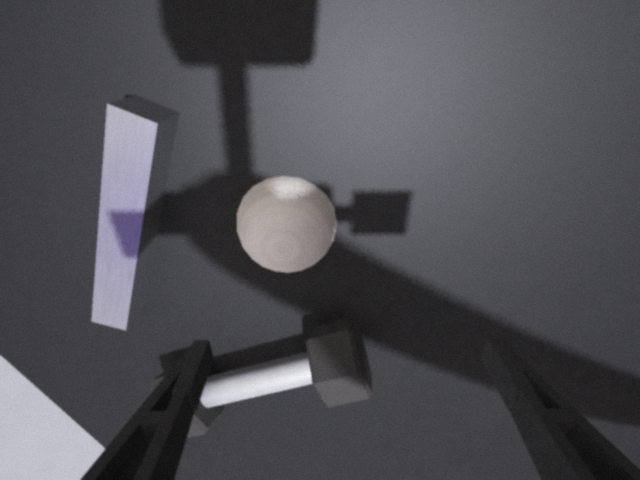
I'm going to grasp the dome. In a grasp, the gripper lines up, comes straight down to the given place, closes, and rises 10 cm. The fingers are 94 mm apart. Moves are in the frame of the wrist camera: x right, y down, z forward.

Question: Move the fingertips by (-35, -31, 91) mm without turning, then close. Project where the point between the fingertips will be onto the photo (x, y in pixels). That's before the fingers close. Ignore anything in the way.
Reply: (280, 250)

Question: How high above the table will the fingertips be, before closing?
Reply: 22 mm

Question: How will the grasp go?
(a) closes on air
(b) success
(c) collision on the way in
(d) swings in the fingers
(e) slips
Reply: e

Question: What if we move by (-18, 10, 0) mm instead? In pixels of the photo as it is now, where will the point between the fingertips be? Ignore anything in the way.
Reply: (296, 376)

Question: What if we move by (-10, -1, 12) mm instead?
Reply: (318, 334)
